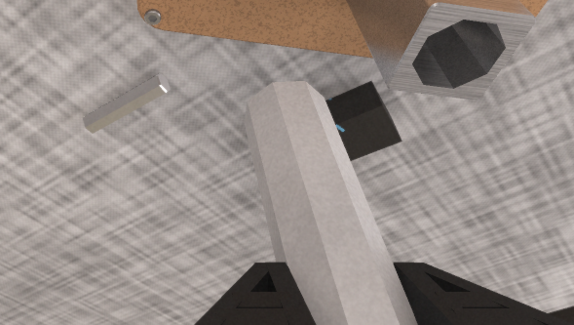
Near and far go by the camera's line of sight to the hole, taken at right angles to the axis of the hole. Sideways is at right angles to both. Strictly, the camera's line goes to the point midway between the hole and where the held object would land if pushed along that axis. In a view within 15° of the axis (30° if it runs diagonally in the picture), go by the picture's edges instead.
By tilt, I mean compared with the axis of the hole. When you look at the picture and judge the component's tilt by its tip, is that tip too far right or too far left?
The tip is too far left.

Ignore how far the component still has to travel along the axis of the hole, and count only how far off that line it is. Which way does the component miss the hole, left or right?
left

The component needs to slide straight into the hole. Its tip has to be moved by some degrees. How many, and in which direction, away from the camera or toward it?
3 degrees, away from the camera.

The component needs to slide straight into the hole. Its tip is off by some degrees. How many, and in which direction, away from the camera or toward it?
3 degrees, toward the camera.

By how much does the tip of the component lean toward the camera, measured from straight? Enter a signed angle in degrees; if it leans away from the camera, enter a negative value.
3°
